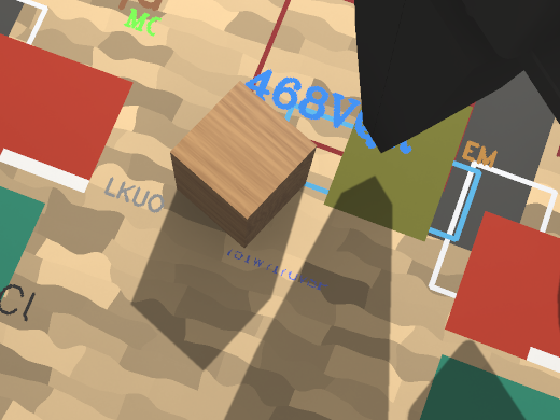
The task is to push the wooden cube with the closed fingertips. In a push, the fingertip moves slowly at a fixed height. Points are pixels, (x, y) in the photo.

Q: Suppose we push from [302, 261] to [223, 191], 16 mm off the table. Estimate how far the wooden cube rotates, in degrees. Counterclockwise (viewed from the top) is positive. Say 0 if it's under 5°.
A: -29
